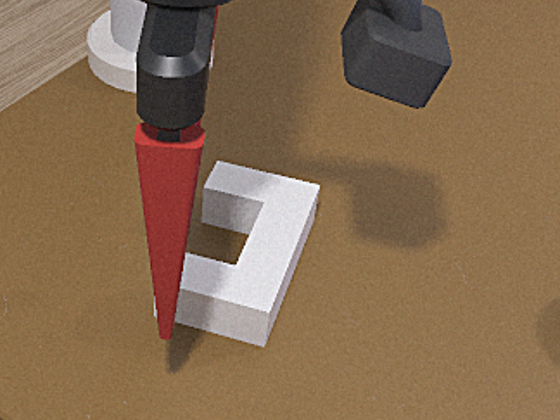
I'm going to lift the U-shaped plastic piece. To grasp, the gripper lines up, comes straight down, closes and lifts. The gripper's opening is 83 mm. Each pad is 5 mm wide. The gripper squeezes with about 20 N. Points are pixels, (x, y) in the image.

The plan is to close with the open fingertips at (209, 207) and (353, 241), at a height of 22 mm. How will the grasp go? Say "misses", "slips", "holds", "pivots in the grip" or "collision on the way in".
holds
